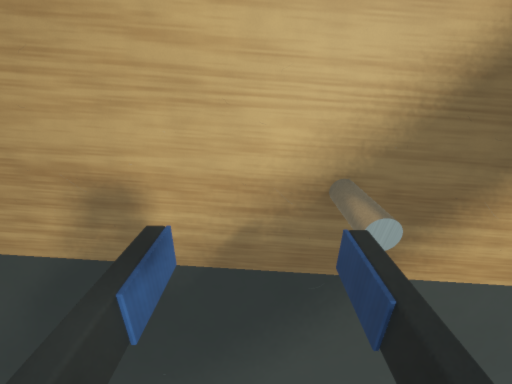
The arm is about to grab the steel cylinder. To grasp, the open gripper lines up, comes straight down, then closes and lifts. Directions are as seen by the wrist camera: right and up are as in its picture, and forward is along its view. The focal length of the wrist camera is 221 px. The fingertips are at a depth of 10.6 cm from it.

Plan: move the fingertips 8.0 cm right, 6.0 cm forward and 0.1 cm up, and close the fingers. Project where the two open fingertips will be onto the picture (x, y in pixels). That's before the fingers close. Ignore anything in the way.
(310, 224) and (415, 226)

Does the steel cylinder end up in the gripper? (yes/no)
yes

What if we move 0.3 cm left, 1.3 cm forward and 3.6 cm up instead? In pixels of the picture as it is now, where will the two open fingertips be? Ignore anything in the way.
(177, 173) and (325, 176)

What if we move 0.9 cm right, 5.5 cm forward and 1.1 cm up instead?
(214, 211) and (322, 214)

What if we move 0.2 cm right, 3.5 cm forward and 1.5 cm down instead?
(197, 255) and (320, 258)

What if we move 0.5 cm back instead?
(169, 248) and (343, 252)
